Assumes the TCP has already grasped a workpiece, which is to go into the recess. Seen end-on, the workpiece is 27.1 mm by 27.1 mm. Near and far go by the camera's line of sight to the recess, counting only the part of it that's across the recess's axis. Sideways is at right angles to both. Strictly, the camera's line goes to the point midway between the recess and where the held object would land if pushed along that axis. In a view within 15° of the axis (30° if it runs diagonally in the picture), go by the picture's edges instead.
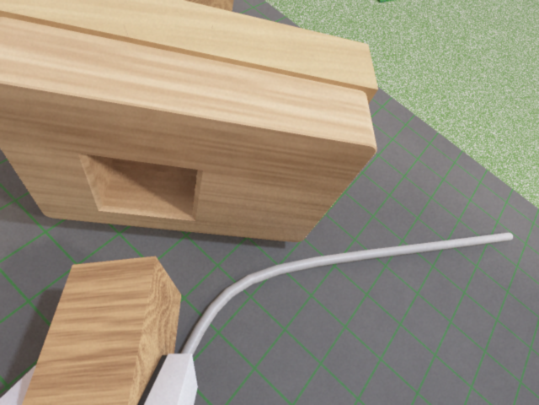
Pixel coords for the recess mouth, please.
[145, 192]

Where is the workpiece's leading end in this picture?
[131, 280]

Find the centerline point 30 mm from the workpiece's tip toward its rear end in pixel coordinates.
[109, 374]

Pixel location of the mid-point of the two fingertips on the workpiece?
[121, 371]

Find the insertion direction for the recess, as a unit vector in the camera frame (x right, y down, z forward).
[0.00, -0.87, 0.50]

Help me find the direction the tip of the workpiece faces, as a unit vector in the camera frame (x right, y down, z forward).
[-0.05, -0.76, 0.65]

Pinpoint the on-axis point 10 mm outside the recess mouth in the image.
[140, 217]

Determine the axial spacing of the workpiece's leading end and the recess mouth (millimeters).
28 mm

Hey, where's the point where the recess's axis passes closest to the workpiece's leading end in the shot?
[130, 268]

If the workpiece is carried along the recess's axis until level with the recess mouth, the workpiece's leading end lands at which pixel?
[145, 209]

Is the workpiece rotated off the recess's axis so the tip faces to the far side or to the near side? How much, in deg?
far side, 11 deg

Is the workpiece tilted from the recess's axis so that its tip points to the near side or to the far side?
far side

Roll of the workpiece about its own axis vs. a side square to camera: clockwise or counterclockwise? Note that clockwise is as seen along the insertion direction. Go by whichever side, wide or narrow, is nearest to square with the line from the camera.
counterclockwise

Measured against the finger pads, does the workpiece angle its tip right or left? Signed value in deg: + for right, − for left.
-4

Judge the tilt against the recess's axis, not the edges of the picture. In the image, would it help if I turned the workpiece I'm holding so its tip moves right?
No

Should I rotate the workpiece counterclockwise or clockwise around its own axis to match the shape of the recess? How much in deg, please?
clockwise, 20 deg

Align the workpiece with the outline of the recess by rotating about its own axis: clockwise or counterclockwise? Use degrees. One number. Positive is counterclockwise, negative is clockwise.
-20

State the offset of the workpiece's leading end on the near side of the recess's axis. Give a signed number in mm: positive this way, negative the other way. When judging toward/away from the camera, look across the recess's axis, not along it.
-13
